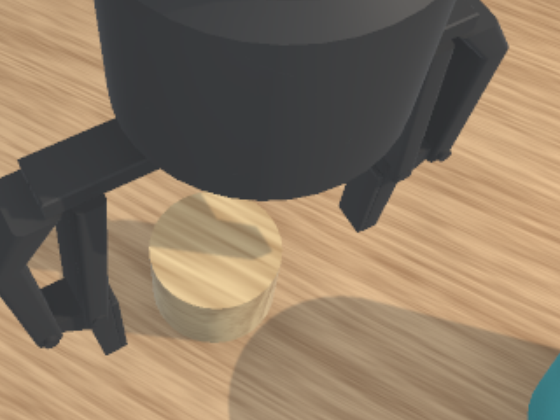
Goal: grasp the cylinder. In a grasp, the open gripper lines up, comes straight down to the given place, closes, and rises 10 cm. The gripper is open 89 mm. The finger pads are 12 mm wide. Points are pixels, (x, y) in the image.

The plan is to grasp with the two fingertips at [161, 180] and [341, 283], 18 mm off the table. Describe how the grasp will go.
It slips out as the fingers close.
